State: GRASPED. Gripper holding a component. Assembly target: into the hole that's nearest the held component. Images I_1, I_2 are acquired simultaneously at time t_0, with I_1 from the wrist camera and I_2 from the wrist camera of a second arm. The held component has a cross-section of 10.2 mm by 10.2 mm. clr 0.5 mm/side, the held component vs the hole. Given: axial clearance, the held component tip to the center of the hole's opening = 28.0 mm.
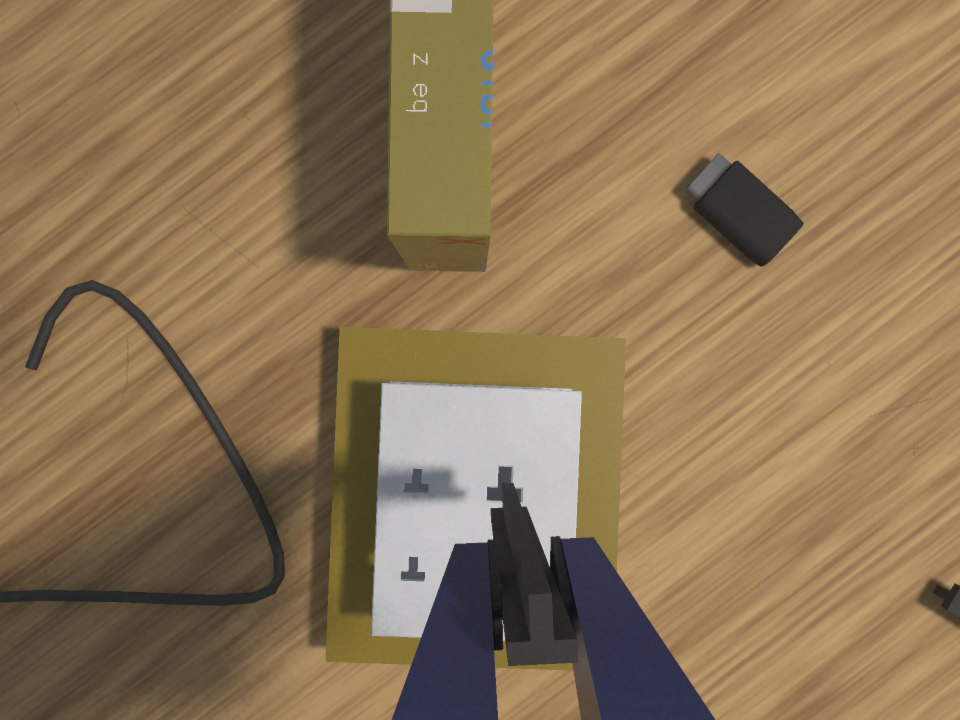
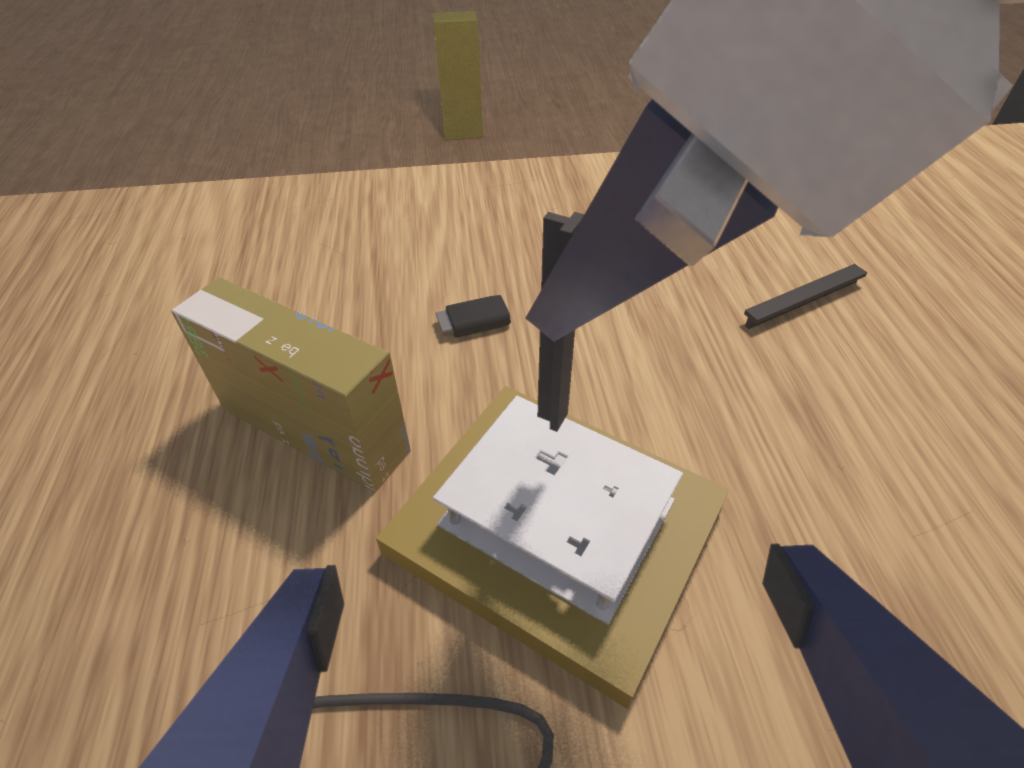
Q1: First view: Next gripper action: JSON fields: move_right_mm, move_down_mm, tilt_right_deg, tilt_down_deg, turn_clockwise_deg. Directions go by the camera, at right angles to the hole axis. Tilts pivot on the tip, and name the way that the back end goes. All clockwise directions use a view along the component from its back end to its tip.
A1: {"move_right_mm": 0.3, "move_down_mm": 0.3, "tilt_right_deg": 0, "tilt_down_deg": 0, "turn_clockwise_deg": 5}
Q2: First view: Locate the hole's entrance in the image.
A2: [504, 484]
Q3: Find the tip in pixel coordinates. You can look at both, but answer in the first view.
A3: [508, 501]
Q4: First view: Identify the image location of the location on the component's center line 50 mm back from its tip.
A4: [521, 551]
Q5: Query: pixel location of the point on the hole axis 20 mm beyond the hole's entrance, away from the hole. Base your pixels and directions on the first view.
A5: [507, 496]
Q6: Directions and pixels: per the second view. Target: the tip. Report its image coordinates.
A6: [550, 418]
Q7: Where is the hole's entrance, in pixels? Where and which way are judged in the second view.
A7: [549, 459]
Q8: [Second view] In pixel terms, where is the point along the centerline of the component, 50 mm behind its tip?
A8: [556, 323]
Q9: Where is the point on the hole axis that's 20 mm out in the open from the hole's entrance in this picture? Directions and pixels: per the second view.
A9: [551, 430]
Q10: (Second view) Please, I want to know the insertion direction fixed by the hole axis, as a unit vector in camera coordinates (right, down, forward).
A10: [0.01, 0.67, 0.74]
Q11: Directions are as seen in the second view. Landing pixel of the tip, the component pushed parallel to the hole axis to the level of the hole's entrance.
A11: [548, 460]
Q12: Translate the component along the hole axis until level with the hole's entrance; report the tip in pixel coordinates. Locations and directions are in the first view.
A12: [503, 483]
